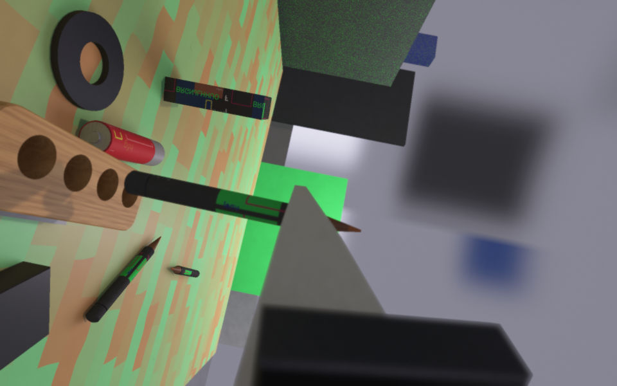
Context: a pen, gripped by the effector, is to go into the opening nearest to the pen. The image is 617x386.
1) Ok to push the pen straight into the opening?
Yes. It's lined up and straight, so slide it straight in.
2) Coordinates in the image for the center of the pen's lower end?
(129, 181)
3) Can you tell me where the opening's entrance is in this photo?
(78, 173)
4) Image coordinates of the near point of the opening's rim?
(64, 170)
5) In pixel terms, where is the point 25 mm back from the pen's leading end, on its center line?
(186, 193)
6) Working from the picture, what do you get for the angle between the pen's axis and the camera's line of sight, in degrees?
60
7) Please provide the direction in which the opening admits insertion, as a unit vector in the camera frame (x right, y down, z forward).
[-0.98, -0.19, 0.02]
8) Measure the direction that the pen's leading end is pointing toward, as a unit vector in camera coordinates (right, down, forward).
[-0.98, -0.21, 0.02]
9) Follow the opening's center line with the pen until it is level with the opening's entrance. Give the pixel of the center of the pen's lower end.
(80, 171)
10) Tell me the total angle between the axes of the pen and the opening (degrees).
1
